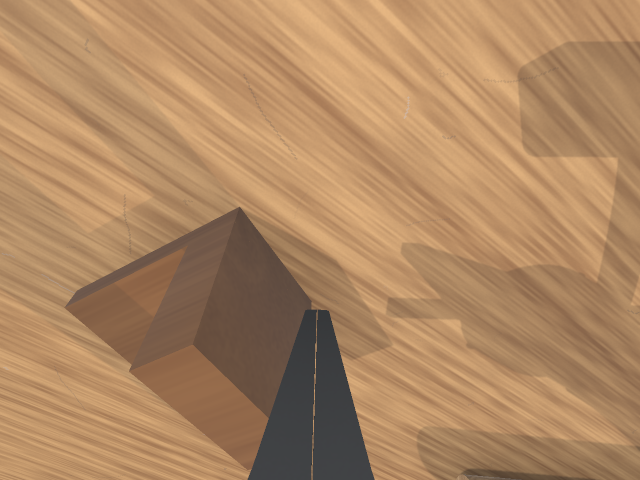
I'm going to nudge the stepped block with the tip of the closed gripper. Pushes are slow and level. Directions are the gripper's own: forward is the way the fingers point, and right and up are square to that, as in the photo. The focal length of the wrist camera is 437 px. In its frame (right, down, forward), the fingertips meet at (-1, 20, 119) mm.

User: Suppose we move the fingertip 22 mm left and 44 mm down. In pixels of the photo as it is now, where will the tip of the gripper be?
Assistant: (245, 410)

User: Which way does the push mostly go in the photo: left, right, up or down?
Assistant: down

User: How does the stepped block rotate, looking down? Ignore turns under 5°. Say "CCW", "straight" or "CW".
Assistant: CW
